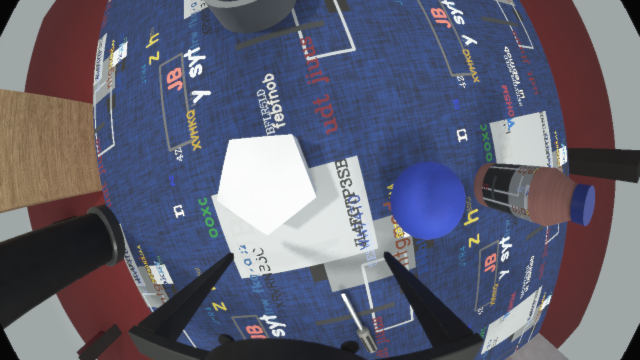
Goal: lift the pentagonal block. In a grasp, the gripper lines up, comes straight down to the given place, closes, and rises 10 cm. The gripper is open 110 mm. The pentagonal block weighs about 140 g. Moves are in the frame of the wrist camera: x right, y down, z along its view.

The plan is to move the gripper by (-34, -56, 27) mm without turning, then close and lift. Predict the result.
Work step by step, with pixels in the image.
Open fingertips: (208, 179) and (335, 176)
Their height above the table: 24 mm
Way in: clear.
The fingers overlap it by 14 mm from their tips.
Width at the pads: 71 mm
Once gripped, the pads press on it about 20° from head-on.
Weight: about 140 g
Center of mass: (267, 179), 2 mm horizontally from the middle of where it's gripped
The pads can hold that.
Answer: It's held firmly, and lifts cleanly.
